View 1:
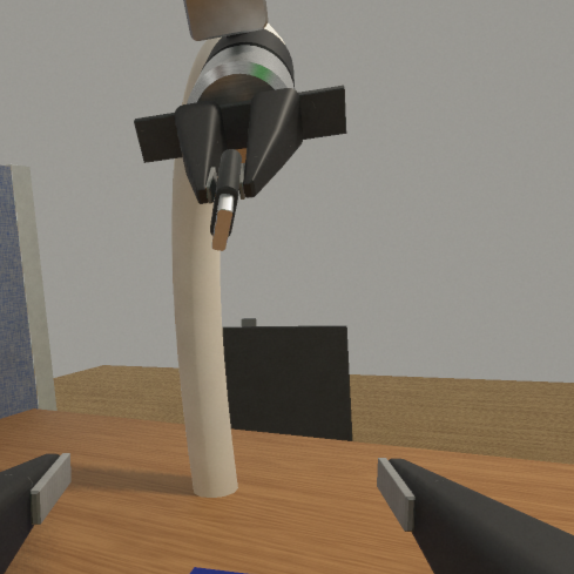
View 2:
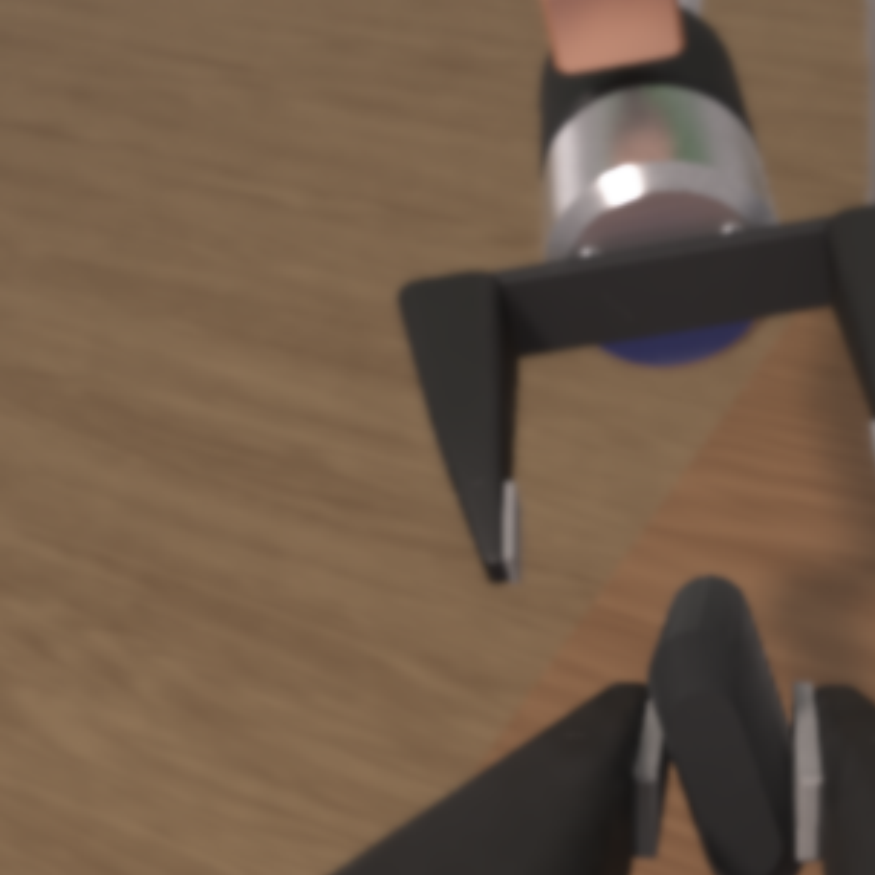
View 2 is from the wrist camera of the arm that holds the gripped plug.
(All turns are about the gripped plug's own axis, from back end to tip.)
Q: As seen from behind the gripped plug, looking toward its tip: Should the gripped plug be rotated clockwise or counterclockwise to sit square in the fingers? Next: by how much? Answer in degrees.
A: clockwise, 19.3°
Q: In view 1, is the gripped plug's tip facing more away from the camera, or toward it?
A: toward
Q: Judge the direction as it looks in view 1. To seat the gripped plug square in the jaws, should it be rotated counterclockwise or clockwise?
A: counterclockwise
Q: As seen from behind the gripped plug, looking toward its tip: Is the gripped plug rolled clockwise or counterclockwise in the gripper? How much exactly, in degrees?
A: counterclockwise, 19.3°
